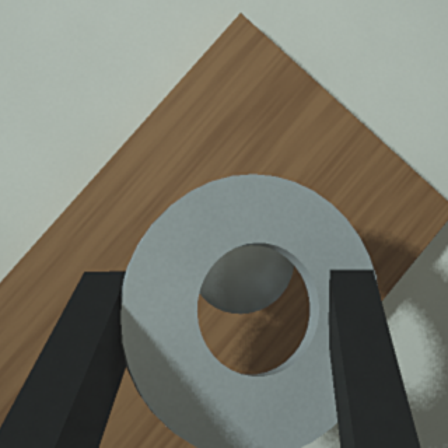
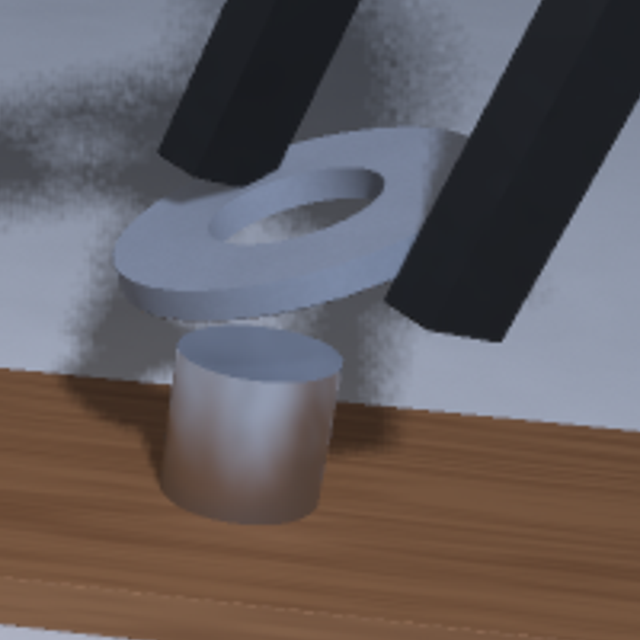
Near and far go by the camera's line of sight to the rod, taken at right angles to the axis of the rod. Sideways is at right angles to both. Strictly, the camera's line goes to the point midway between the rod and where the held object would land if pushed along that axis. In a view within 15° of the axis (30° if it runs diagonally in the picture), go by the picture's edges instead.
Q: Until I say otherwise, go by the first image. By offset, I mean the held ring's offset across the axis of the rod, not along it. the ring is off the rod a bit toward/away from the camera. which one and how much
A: away, 4 mm
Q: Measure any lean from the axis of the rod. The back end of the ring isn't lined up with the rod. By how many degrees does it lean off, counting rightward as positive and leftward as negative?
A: +16°
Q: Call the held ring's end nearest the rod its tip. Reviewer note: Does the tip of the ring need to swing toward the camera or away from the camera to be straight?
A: The tip needs to swing 14° toward the camera.
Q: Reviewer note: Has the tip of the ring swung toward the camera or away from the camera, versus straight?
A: The tip has swung 14° away from the camera.
